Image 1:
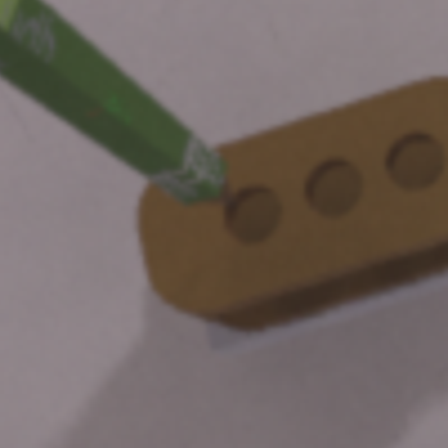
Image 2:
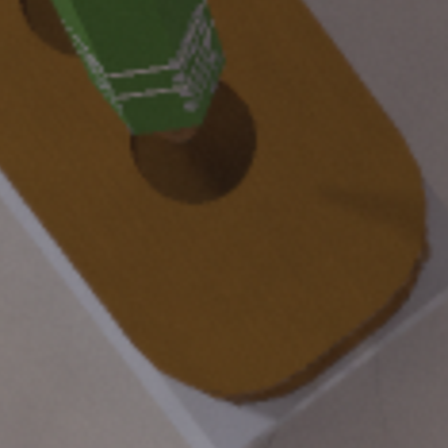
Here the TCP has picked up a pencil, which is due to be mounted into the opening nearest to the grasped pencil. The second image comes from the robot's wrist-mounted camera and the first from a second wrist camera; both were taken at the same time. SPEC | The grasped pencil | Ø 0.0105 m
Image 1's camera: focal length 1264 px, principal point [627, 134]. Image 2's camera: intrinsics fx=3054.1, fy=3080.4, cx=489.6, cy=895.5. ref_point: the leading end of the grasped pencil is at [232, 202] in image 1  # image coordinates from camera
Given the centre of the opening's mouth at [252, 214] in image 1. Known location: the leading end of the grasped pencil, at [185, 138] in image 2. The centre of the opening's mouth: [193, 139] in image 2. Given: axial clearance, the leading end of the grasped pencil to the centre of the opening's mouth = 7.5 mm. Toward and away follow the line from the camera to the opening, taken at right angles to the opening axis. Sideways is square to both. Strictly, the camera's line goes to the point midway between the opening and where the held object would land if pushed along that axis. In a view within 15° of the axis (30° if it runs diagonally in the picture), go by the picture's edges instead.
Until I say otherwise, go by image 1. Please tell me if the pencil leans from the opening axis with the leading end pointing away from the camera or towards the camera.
away
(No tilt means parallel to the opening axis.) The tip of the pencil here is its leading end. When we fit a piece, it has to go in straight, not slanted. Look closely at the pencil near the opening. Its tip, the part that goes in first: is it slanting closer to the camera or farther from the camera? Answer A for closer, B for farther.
B
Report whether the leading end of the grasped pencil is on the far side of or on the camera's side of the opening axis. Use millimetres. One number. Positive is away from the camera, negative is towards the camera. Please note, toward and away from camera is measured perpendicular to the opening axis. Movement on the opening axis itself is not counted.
1
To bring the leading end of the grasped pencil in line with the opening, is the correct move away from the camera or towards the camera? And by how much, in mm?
towards, 1 mm
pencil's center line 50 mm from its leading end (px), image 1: [132, 124]
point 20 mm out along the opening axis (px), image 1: [206, 186]
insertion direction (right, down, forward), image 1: [0.10, 0.29, 0.95]
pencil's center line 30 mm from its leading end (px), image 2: [145, 38]
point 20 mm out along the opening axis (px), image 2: [173, 109]
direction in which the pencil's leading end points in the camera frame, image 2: [0.00, 0.00, 1.00]
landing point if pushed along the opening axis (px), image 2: [192, 149]
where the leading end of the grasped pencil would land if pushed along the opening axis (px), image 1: [248, 212]
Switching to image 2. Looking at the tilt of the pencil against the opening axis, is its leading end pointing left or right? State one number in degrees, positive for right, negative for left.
1
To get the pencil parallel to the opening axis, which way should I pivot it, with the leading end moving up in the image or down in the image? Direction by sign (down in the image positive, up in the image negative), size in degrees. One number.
-7
